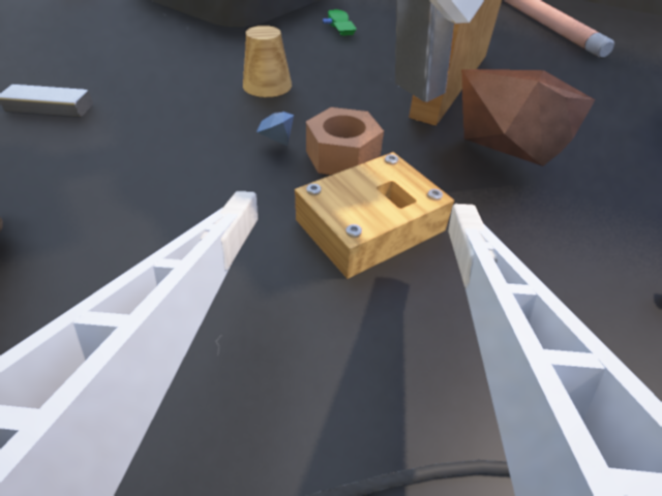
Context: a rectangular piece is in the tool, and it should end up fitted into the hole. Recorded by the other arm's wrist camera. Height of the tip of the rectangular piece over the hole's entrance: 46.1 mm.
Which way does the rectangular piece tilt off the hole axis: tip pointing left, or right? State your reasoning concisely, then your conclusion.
Tip at [419, 87]
20 mm back along its center line: [424, 22]
If it were straight, that would be at [432, 19]
The difference has a component of 7.4 px left
At about 3.62 px/mm, that's 7.4 / 3.62 = 2.0 mm
Its upper end leans asin(2.0 / 20) = 6° that way, so its tip points right
So: right

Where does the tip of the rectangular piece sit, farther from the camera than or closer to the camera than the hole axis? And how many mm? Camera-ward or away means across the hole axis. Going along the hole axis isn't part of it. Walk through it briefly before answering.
Tip at [419, 87], hole at [396, 194]
Gap along the axis ≈ 46.1 mm
Pushed straight in, it lands at [398, 200]
Its miss has a component of 5.9 px closer to the camera
Scale that way ≈ 1.62 px/mm
Offset = 5.9 / 1.62 = 3.6 mm
So: closer, 3.6 mm

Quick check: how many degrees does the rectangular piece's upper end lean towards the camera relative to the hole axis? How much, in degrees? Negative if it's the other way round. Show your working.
If it were straight, the rectangular piece would be seen about 64° from end-on
It's seen about 59° from end-on
Its upper end leans 64 - 59 = 5° closer to the camera, so its tip points farther from the camera
So: 5

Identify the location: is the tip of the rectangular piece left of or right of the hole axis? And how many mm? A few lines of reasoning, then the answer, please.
Tip at [419, 87], hole at [396, 194]
Gap along the axis ≈ 46.1 mm
Pushed straight in, it lands at [398, 200]
Its miss has a component of 3.5 px right
Scale that way ≈ 2.57 px/mm
Offset = 3.5 / 2.57 = 1.4 mm
So: right, 1.4 mm

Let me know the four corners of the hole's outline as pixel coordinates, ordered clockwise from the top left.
[374, 187], [392, 179], [418, 201], [399, 209]

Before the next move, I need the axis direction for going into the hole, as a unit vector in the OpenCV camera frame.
[-0.03, 0.69, 0.72]
